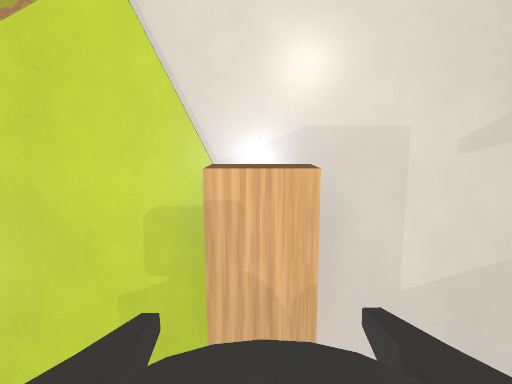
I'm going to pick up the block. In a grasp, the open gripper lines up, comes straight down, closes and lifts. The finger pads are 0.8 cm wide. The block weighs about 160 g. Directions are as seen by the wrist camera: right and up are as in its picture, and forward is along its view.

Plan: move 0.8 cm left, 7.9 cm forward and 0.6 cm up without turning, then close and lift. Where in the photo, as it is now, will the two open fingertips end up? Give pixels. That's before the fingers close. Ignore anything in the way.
[183, 261] and [307, 258]

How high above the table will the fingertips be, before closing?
2.1 cm

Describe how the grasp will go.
A finger hits the block on the way in.

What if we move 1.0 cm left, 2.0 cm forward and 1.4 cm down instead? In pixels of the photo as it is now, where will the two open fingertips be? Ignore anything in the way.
[151, 335] and [325, 331]

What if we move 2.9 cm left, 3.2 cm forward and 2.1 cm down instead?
[117, 338] and [277, 334]

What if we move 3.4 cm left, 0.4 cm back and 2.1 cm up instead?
[64, 268] and [273, 263]
